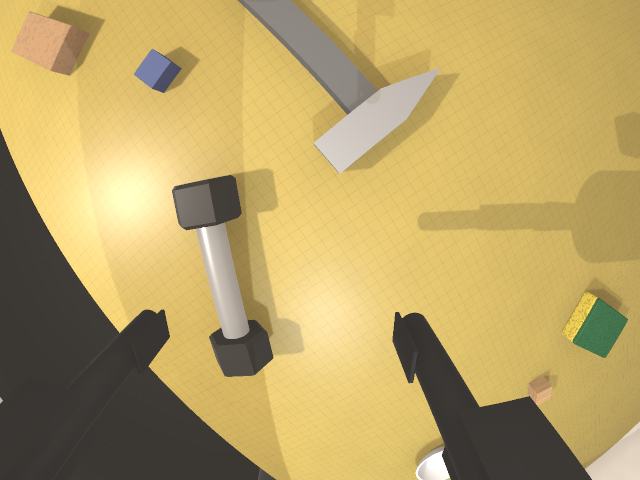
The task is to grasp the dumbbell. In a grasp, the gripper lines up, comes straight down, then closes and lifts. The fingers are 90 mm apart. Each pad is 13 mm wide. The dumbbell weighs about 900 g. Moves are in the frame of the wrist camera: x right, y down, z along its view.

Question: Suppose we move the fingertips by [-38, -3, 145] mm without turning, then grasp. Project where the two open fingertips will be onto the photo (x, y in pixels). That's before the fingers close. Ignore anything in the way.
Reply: [202, 276] and [307, 277]

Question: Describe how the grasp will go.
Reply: It's held firmly, and lifts cleanly.
